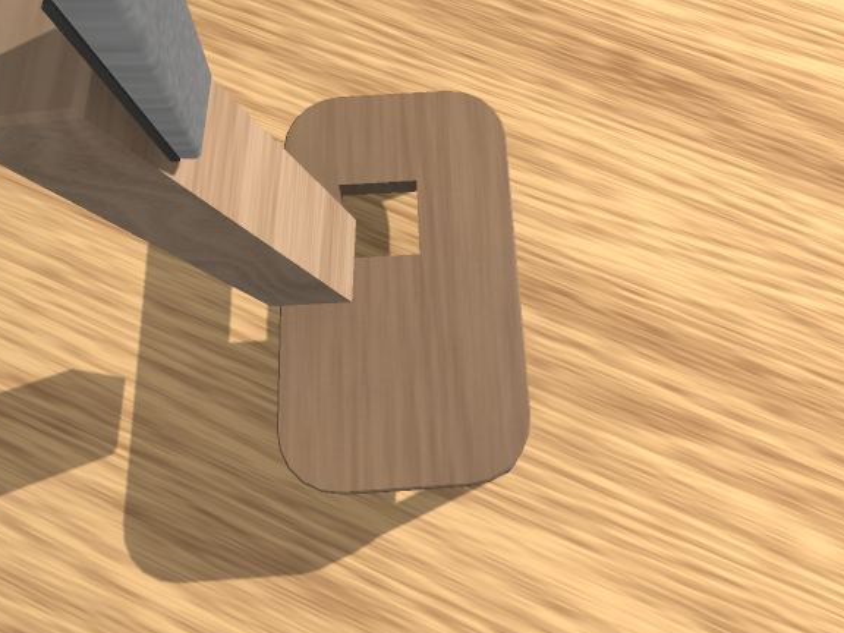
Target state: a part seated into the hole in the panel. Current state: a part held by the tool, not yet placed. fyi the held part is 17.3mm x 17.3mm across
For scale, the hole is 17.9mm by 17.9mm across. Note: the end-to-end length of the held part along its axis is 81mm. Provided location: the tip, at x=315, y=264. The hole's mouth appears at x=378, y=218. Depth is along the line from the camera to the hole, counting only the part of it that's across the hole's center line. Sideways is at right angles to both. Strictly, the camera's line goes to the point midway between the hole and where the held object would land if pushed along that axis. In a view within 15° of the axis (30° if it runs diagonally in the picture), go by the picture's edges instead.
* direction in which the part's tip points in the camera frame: [0.20, 0.33, 0.92]
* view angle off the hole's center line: 22.4°
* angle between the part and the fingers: 11.8°
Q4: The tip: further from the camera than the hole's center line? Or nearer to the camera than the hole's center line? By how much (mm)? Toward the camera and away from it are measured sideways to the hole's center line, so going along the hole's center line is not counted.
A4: nearer, 8.5 mm
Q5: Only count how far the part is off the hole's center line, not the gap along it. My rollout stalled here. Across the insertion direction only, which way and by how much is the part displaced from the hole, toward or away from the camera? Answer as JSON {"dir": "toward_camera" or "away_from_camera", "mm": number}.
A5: {"dir": "toward_camera", "mm": 8.5}
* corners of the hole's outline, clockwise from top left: x=338, y=185, x=416, y=180, x=419, y=254, x=338, y=259
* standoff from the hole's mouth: 12.0 mm
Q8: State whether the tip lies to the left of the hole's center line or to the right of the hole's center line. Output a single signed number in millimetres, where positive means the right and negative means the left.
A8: -16.1
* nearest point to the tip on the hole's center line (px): x=371, y=198
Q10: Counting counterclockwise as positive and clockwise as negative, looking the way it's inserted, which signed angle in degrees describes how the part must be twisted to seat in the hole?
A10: 3.7°
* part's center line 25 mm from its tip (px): x=259, y=223
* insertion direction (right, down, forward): [0.00, 0.35, 0.94]
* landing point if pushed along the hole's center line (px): x=325, y=280
